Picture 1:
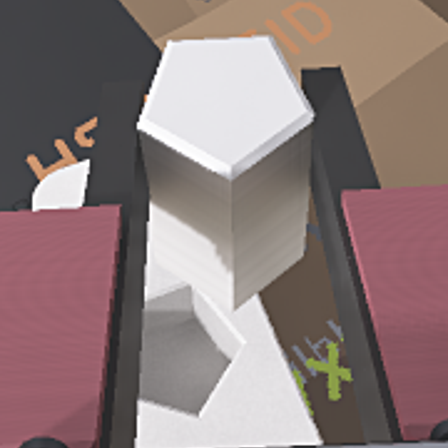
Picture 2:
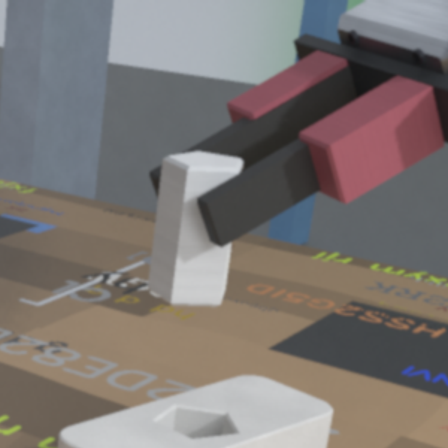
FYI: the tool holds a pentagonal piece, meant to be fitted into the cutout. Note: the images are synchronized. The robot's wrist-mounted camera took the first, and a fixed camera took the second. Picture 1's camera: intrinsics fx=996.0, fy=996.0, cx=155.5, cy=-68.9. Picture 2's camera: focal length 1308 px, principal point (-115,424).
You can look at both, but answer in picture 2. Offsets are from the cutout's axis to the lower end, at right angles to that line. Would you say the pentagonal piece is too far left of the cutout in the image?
Yes

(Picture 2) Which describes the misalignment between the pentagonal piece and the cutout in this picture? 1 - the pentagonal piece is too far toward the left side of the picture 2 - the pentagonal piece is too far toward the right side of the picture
1

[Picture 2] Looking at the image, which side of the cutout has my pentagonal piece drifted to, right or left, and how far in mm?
Left, 8.4 mm

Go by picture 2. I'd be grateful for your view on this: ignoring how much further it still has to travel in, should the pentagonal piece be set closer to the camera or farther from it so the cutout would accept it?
closer
